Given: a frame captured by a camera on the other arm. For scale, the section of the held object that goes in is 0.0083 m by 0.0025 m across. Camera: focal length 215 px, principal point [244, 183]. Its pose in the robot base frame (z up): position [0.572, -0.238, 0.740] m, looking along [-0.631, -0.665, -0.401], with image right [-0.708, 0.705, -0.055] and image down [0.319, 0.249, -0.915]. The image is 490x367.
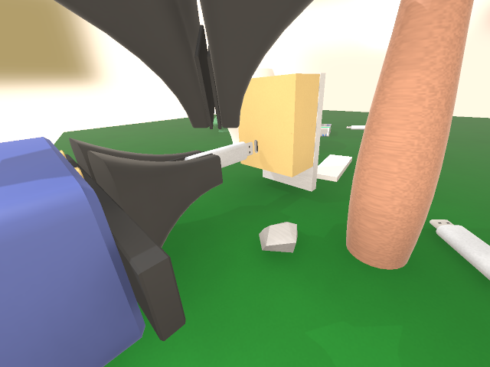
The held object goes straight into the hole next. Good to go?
Yes. It's lined up and straight, so push it straight in.
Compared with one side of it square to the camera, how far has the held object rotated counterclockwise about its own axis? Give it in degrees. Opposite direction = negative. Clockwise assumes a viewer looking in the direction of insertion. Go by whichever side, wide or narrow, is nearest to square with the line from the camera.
-20
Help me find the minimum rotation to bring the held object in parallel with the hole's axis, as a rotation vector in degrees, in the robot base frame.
[0, 0, 0]
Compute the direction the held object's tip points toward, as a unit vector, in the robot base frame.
[-1.00, 0.00, 0.00]
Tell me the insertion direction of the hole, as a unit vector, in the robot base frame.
[-1.00, 0.00, 0.00]
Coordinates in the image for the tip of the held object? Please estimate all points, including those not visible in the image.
[251, 148]
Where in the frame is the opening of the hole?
[256, 146]
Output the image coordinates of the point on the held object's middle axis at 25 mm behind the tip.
[221, 157]
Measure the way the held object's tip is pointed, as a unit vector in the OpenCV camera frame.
[0.71, -0.32, 0.63]
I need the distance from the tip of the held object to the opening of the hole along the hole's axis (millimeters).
4.1 mm
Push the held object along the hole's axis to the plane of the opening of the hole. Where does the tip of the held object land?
[256, 146]
